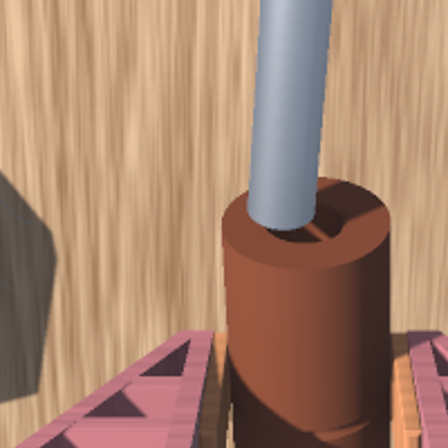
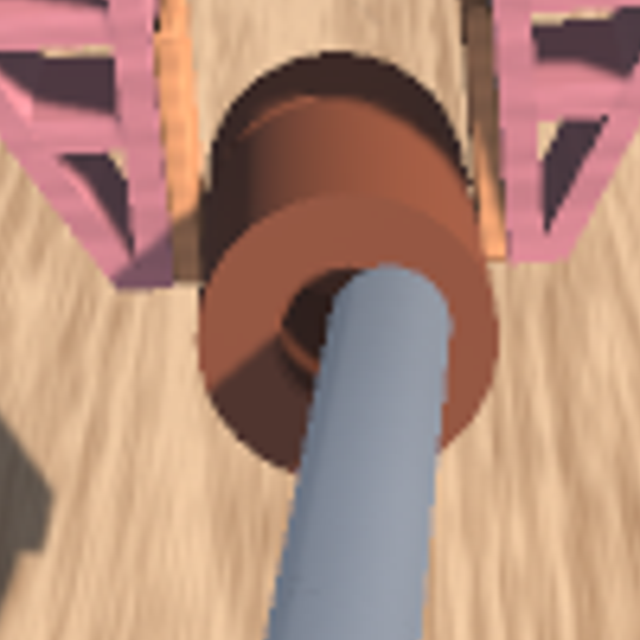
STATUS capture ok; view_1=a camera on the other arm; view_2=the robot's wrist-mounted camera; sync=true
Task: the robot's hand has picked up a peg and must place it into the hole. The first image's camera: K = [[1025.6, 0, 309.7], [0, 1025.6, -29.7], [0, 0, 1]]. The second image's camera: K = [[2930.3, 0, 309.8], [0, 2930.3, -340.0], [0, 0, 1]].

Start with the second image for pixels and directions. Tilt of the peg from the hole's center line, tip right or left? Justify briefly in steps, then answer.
Tip at (390, 321)
30 mm back along its center line: (356, 547)
If it were straight, that would be at (416, 545)
The difference has a component of 59.5 px left
At about 20.71 px/mm, that's 59.5 / 20.71 = 2.9 mm
Its rear end leans asin(2.9 / 30) = 6° that way, so its tip points right
Final answer: Right

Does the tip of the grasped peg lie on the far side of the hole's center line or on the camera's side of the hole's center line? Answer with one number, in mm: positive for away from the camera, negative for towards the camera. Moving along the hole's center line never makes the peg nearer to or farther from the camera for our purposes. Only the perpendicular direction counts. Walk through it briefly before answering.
The second image: tip at (390, 321), hole at (348, 340)
The first image: tip at (280, 213), hole at (306, 219)
Let g be the gap along the axis, d the offset away from the second image's camera, and s the offset to the right in the second image
s ≈ 2.6 mm
In the second image it looks -0.9 mm out along the axis: 0.36 g + 0.93 d - 0.02 s = -0.9
In the first image it looks 0.7 mm out along the axis: 0.85 g + 0.53 d = 0.7
Solving: g = 1.8 mm, d = -1.6 mm
Final answer: -1.6
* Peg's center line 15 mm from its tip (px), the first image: (290, 82)
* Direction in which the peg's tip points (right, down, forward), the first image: [-0.07, 0.95, 0.32]
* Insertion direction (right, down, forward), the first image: [0.02, 0.95, 0.32]
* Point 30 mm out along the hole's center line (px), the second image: (364, 564)
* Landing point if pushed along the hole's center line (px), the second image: (389, 311)
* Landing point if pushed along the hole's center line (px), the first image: (281, 228)

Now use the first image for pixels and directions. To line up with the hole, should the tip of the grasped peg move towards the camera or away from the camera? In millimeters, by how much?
Away, 1.5 mm
